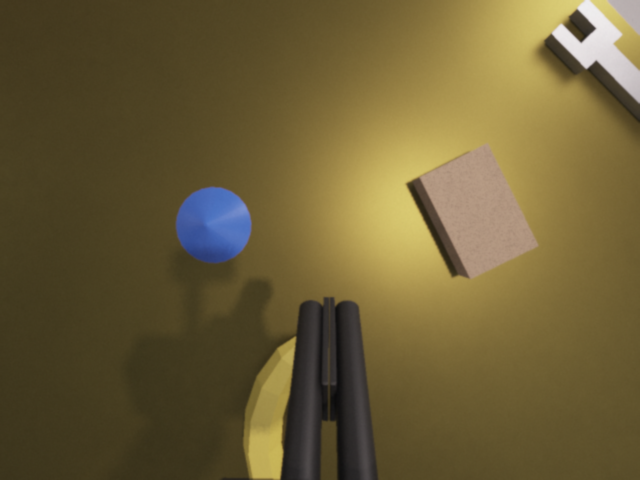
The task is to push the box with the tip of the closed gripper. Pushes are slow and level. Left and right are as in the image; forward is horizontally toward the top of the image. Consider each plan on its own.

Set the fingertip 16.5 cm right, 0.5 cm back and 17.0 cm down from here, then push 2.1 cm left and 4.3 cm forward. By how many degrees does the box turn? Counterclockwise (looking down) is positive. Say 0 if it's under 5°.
10

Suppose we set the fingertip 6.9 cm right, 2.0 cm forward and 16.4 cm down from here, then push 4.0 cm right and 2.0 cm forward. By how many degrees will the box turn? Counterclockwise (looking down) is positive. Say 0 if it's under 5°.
0

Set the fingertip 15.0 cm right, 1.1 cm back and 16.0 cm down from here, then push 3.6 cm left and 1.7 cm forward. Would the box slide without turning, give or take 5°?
No

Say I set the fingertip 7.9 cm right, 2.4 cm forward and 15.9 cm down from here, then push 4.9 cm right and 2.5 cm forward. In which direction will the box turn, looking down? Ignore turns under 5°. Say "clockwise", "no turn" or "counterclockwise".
no turn
